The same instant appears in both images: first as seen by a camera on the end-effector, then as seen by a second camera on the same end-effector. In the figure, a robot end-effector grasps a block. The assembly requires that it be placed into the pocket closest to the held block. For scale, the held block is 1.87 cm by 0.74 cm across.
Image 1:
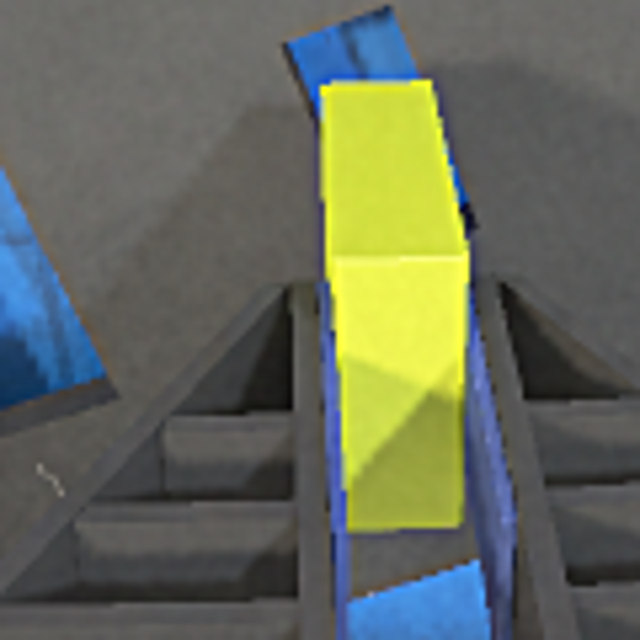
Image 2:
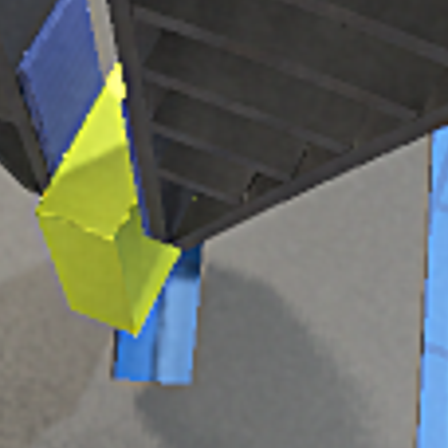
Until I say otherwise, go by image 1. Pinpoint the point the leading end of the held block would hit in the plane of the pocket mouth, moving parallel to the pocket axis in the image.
(368, 132)
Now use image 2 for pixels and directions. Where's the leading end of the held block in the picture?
(144, 244)
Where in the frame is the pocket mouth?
(158, 295)
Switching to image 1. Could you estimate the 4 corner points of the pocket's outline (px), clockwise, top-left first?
(279, 45), (390, 4), (479, 228), (374, 265)
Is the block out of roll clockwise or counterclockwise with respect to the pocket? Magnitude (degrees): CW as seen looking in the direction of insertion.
20° clockwise
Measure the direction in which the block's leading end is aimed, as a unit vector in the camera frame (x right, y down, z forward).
[-0.01, -0.38, 0.93]
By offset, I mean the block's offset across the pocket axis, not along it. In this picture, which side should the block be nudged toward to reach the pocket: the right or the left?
It should be nudged toward the right.
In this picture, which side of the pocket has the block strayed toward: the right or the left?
It has strayed toward the left.
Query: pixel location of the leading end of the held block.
(377, 205)
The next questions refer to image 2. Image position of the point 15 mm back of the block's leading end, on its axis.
(133, 181)
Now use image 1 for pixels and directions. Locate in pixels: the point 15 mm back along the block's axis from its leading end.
(391, 315)
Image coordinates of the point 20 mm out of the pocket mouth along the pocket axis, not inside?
(400, 268)
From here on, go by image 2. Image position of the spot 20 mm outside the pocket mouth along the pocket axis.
(146, 222)
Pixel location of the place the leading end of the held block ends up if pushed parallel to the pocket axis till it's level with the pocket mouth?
(152, 286)
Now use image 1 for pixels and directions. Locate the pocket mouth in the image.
(382, 139)
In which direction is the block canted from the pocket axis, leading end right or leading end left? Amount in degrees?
0°
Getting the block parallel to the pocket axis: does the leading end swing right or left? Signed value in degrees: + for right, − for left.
0
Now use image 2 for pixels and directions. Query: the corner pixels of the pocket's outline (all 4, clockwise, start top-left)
(128, 211), (206, 215), (190, 384), (109, 379)
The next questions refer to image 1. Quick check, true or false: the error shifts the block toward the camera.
True
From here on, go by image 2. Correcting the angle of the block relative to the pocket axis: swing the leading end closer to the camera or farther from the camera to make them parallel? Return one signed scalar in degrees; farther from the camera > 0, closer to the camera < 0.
0
